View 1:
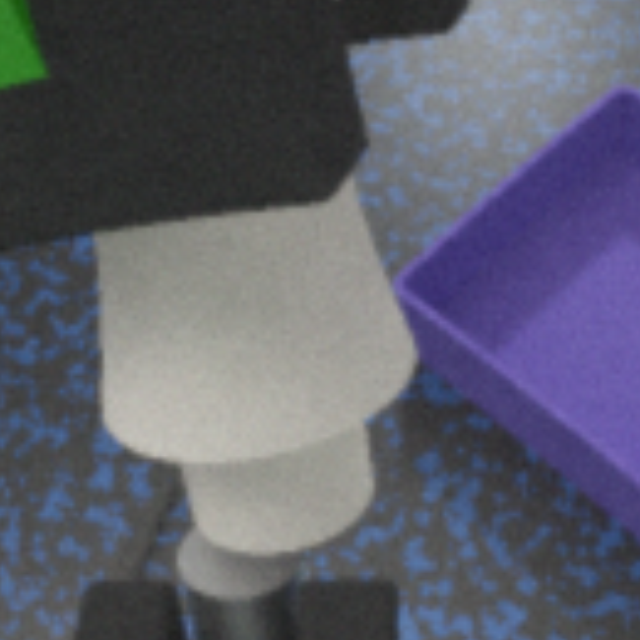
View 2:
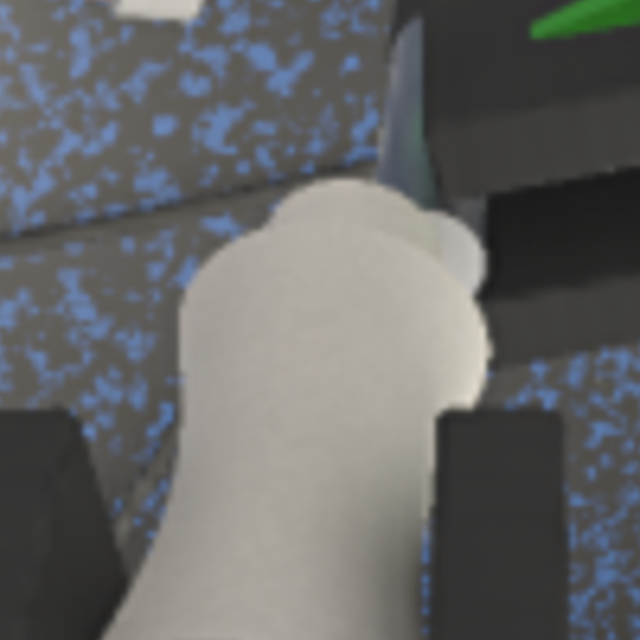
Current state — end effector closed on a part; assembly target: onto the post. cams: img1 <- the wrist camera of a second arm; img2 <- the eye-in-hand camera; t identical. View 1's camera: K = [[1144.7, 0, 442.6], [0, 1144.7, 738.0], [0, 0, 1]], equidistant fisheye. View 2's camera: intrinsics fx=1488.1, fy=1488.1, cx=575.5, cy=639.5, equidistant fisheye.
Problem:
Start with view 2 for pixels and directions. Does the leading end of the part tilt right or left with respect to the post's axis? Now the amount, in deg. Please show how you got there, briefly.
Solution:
Leading end at (352, 250)
30 mm back along its center line: (286, 569)
If it were straight, that would be at (312, 525)
The difference has a component of 22.8 px left
At about 17.59 px/mm, that's 22.8 / 17.59 = 1.3 mm
Its tail end leans asin(1.3 / 30) = 2° that way, so its leading end points right
So: Right, 2°
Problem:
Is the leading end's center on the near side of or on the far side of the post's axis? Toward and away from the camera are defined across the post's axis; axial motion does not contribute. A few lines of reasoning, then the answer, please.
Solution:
View 2: leading end at (352, 250), post at (423, 263)
View 1: leading end at (283, 498), post at (240, 552)
Let g be the gap along the axis, d the offset away from view 2's camera, and s the offset to the right in view 2
s ≈ -5.2 mm
In view 2 it looks -0.6 mm out along the axis: 0.51 g + 0.86 d + 0.04 s = -0.6
In view 1 it looks 3.6 mm across the axis (right is positive): -0.85 d - 0.53 s = 3.6
Solving: g = 0.9 mm, d = -1.0 mm
So: Near side
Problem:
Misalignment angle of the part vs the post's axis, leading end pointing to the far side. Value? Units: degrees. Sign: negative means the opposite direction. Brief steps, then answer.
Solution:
If it were straight, the part would be seen about 31° from end-on
It's seen about 38° from end-on
Its tail end leans 38 - 31 = 7° to the far side, so its leading end points to the near side
So: -7
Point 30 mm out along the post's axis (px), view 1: (188, 146)
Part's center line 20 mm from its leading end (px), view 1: (230, 241)
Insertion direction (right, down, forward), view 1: [-0.02, 0.60, 0.80]
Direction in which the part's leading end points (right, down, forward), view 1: [0.08, 0.66, 0.75]
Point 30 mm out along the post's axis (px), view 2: (403, 537)
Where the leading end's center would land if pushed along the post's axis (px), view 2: (353, 244)
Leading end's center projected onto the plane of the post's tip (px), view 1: (284, 508)
